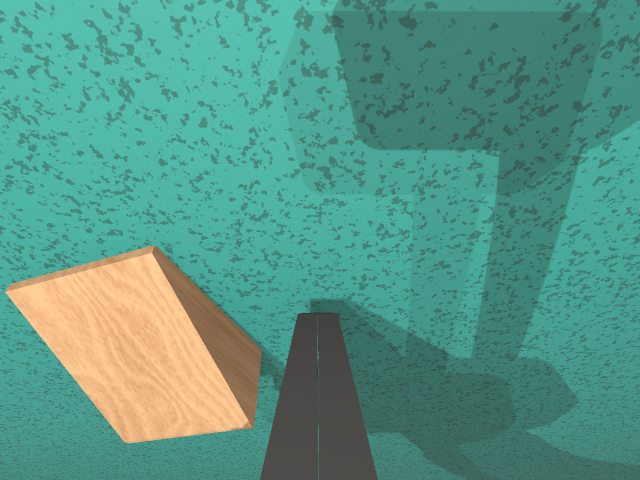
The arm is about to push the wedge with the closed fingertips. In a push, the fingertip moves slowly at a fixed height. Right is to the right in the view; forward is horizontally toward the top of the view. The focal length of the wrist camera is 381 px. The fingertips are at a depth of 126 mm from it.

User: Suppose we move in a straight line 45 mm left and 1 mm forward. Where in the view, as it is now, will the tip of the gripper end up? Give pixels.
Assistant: [179, 322]

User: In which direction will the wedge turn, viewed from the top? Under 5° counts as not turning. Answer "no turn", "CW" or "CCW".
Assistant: CCW

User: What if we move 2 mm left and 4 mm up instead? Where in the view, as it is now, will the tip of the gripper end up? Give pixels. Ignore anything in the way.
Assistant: [310, 333]
